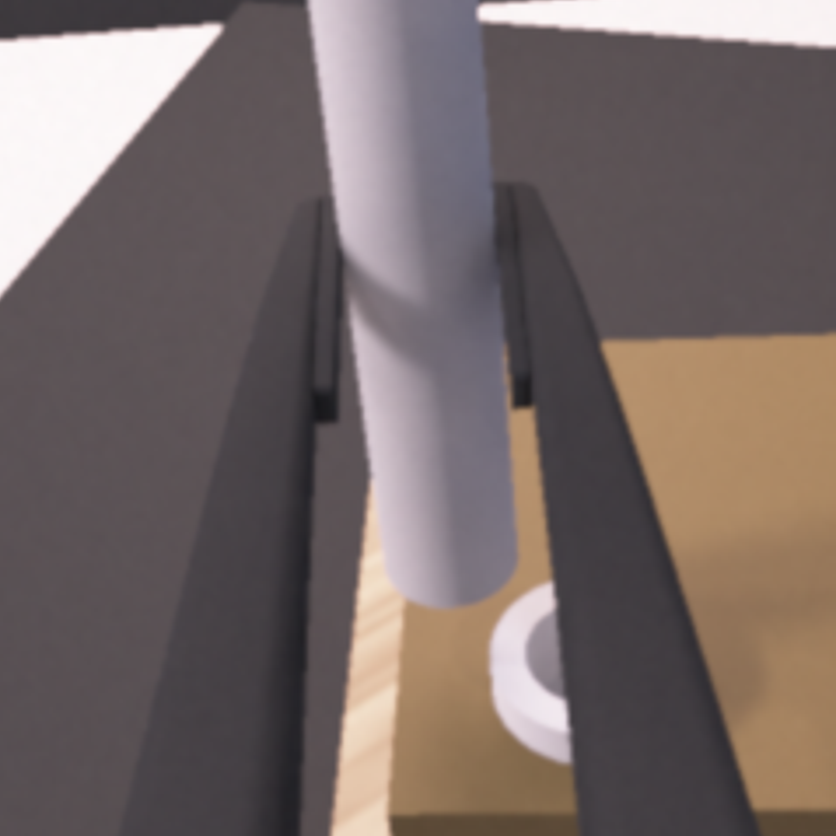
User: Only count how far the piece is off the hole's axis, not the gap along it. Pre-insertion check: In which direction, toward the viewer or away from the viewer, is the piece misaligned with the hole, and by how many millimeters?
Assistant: Away from the viewer, 8 mm
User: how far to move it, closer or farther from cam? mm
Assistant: closer, 8 mm
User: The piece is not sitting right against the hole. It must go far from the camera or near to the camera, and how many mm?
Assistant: Near to the camera, by 8 mm.
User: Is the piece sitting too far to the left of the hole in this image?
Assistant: Yes
